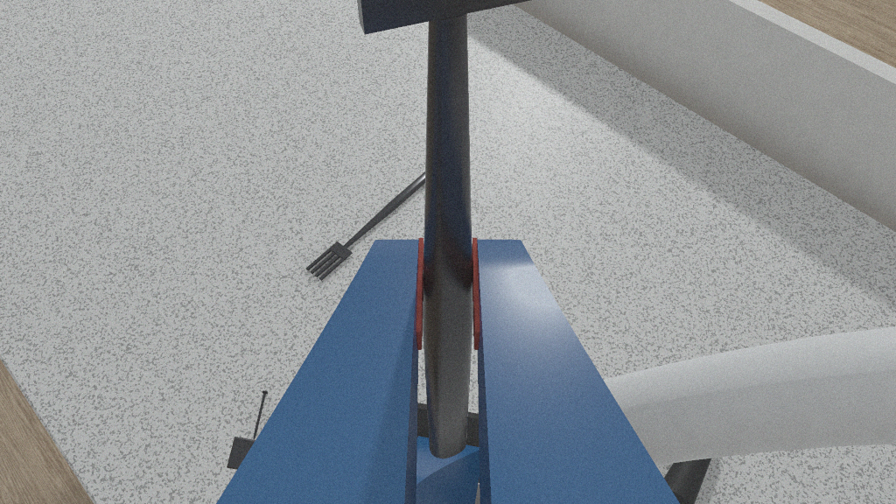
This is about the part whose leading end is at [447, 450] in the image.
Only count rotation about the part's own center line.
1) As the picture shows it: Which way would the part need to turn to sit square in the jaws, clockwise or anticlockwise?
Clockwise
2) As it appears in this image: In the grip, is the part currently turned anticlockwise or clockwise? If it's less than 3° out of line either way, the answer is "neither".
Anticlockwise
